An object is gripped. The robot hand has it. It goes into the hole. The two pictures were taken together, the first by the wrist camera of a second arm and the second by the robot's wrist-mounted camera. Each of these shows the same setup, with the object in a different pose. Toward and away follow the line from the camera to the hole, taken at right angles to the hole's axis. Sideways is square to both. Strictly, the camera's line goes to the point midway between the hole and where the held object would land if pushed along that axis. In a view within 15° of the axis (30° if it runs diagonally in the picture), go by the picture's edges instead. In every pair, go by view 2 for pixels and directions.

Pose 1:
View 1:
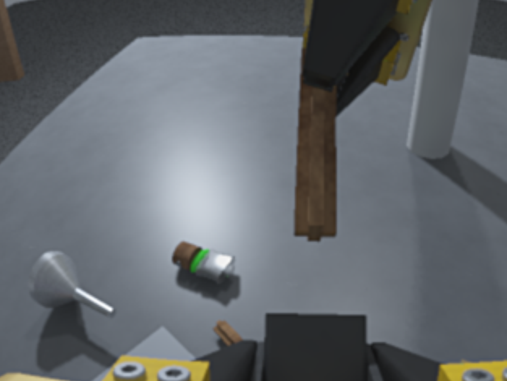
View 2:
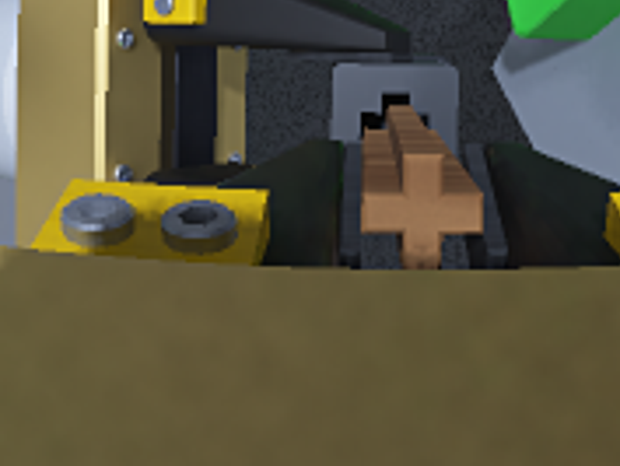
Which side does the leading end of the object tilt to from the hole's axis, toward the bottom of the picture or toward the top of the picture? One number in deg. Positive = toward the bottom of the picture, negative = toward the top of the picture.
0.0

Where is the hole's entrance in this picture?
(394, 127)

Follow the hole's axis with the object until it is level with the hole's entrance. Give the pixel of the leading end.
(394, 127)

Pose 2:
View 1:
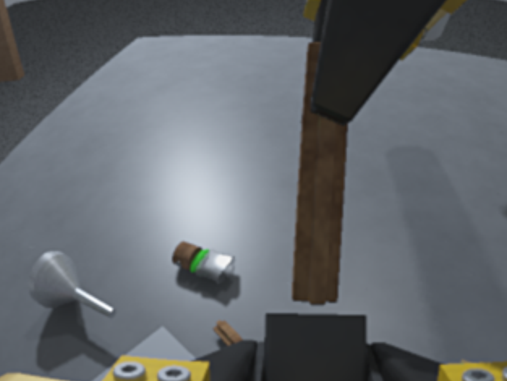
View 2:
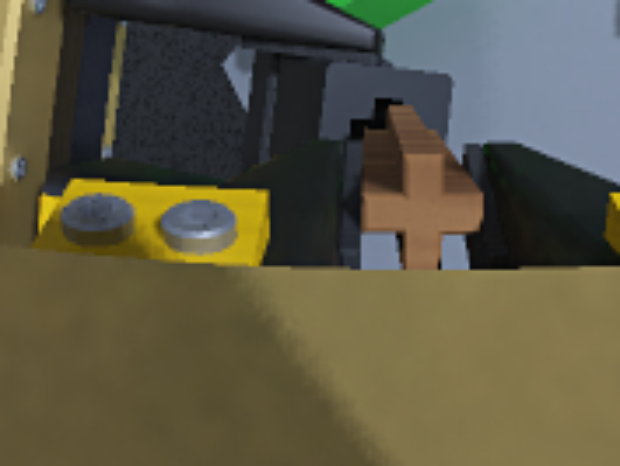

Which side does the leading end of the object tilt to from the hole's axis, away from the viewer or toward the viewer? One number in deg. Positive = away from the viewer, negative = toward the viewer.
22.7

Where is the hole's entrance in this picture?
(385, 136)

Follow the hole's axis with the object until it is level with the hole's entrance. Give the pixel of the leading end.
(385, 136)

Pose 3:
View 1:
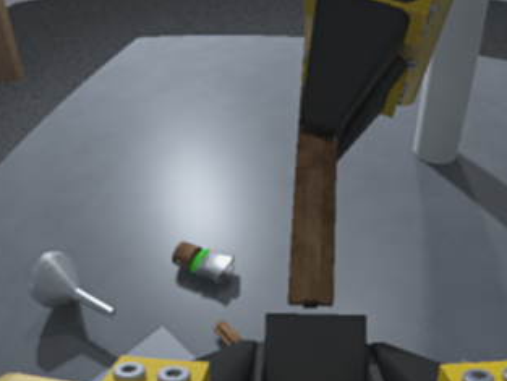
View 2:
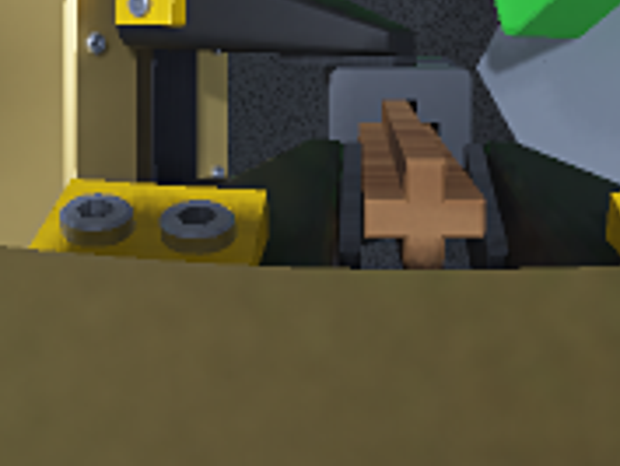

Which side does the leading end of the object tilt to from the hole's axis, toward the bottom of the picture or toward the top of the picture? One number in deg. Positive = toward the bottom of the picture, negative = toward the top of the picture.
-1.3

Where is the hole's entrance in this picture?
(400, 138)

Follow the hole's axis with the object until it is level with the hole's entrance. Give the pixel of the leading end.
(392, 132)

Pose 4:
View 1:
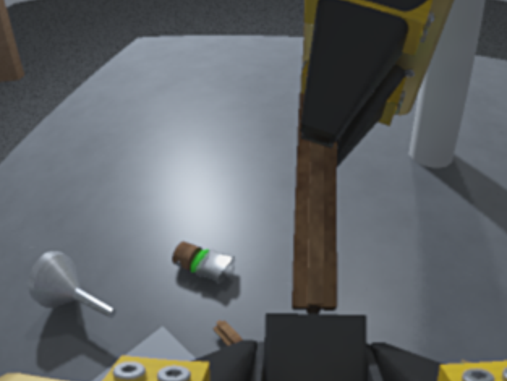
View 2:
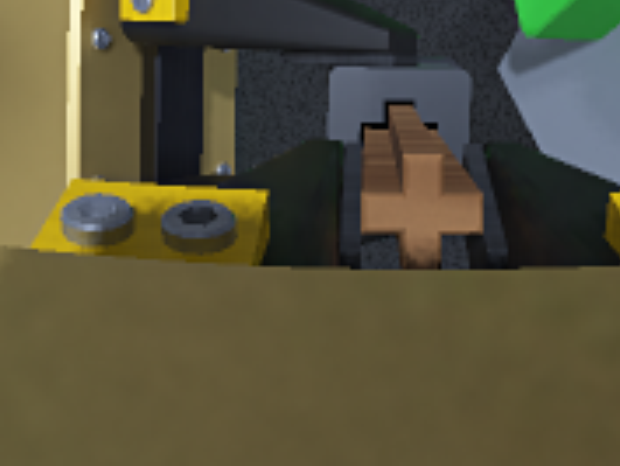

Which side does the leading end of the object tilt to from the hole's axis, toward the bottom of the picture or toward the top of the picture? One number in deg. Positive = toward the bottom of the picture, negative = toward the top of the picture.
0.0

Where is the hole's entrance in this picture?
(398, 138)

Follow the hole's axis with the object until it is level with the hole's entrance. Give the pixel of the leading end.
(398, 138)

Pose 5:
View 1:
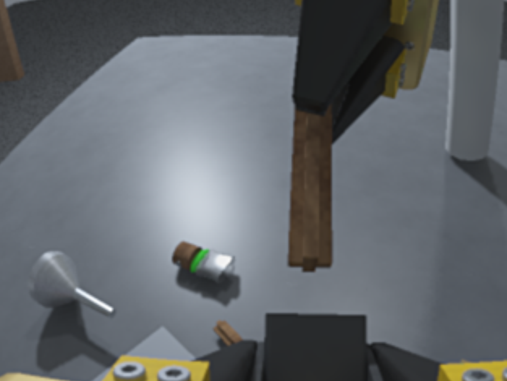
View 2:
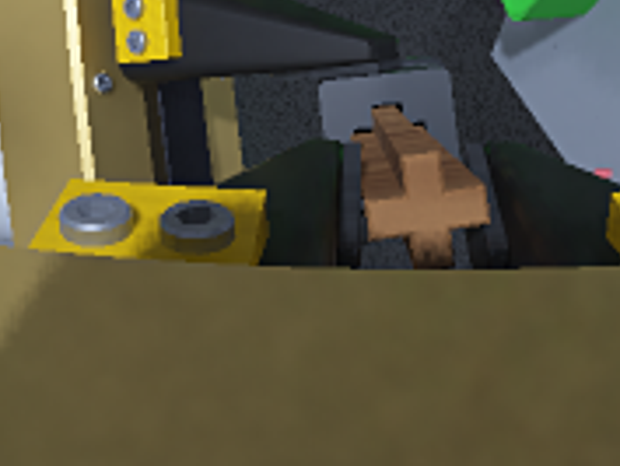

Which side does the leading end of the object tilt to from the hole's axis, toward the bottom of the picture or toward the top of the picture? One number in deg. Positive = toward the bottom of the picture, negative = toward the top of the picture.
0.2

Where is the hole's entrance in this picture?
(391, 139)

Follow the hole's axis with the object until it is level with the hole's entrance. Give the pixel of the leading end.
(385, 132)

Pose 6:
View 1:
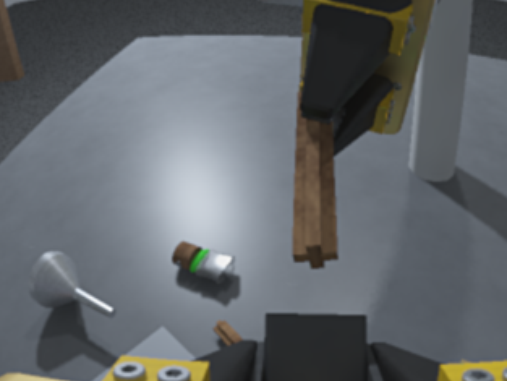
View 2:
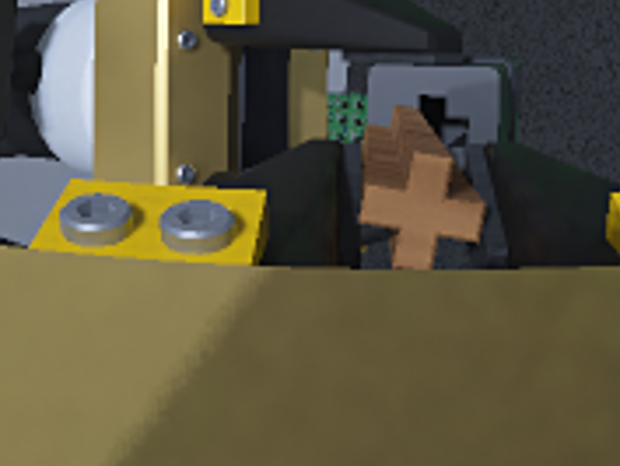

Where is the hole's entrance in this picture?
(432, 131)

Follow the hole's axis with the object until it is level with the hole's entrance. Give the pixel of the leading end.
(416, 131)
